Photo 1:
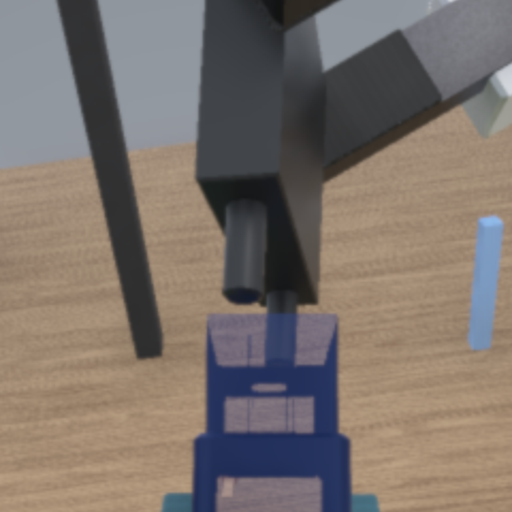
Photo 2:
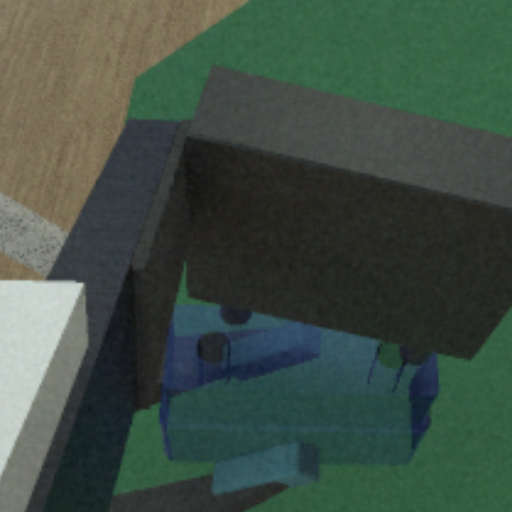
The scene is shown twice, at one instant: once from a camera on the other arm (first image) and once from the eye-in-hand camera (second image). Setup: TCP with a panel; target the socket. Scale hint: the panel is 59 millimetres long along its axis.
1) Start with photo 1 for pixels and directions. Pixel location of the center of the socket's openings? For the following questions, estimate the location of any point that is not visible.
[270, 364]

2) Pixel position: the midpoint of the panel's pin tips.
[263, 337]

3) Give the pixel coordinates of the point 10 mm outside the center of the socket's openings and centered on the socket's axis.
[270, 301]

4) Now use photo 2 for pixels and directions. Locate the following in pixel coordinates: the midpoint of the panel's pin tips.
[325, 332]

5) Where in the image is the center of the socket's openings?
[304, 349]

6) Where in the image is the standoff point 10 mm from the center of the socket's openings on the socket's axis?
[309, 325]

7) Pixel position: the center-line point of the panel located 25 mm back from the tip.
[347, 268]

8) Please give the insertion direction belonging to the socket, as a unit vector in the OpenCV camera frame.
[-0.15, 0.57, 0.81]

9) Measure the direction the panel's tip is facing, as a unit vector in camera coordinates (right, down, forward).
[-0.18, 0.54, 0.82]

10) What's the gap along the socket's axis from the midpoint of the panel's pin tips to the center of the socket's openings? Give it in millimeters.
5 mm

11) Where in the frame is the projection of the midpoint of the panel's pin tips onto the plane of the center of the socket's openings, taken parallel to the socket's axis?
[323, 344]

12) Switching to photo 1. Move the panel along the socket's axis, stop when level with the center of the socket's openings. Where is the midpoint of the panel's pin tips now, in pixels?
[263, 369]

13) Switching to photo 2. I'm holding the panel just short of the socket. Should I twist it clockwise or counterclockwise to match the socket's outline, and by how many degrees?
Counterclockwise, 10 degrees.

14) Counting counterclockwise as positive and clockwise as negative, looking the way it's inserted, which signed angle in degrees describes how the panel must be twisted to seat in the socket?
10°

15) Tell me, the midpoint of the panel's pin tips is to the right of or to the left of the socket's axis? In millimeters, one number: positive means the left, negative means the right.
-3

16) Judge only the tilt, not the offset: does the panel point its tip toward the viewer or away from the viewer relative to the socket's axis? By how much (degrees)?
Away, 2°

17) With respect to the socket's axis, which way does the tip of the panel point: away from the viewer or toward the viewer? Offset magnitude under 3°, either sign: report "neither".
neither

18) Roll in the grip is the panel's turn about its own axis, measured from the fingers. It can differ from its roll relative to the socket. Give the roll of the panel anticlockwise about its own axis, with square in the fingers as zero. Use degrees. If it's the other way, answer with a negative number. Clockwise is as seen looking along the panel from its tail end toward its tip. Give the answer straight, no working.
-11

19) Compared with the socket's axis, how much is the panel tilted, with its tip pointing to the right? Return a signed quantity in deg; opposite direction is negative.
-2

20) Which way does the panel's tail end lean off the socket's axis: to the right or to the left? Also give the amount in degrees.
Right, 2°

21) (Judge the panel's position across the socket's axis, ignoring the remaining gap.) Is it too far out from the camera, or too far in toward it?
Too far out from the camera, 2 mm.
